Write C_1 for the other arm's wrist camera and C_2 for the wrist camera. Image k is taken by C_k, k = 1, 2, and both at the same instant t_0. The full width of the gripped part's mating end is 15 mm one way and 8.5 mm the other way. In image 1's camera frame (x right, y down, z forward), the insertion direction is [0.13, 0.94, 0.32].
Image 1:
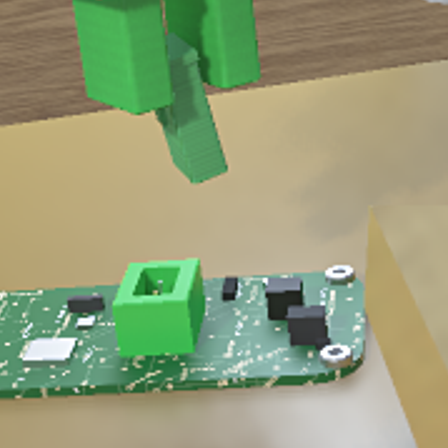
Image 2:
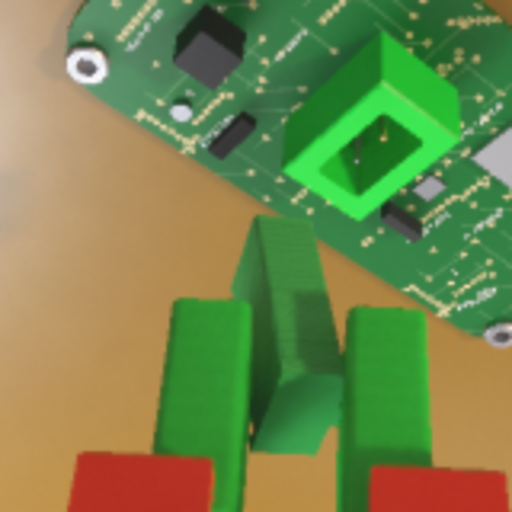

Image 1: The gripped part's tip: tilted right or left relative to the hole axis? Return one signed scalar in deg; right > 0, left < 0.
9
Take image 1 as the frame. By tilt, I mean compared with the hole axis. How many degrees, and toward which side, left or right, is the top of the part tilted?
9 degrees, left
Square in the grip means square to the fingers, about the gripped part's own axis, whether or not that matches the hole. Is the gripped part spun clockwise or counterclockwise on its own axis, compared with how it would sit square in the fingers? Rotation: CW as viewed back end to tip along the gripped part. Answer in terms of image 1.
Clockwise
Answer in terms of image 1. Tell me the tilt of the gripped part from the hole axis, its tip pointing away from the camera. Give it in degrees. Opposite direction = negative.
6
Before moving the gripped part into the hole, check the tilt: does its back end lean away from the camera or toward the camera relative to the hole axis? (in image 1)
Toward
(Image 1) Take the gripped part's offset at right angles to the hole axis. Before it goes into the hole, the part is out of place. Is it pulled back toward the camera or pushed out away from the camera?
Pushed out
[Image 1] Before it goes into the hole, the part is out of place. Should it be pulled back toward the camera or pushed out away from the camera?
Pulled back
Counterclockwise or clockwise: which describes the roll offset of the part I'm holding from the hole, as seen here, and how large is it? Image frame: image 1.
Counterclockwise, 25°.
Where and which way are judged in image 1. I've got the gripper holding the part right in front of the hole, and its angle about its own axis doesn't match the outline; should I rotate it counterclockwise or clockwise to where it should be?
Rotate it 25° clockwise.
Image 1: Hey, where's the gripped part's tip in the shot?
(200, 167)
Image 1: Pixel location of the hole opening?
(156, 280)
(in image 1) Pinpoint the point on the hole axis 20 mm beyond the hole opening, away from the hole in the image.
(144, 196)
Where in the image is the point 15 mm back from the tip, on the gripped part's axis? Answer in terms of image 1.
(182, 106)
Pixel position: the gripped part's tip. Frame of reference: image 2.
(270, 254)
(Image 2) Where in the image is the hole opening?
(370, 156)
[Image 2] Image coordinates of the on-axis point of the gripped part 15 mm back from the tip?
(285, 334)
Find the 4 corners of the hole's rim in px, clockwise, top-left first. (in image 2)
(315, 170), (383, 111), (426, 142), (357, 199)
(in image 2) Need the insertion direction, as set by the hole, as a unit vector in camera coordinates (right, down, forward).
[0.04, -0.79, 0.62]
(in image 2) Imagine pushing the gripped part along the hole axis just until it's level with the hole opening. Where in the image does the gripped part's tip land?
(277, 148)
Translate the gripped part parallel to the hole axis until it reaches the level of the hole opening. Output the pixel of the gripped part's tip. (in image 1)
(213, 262)
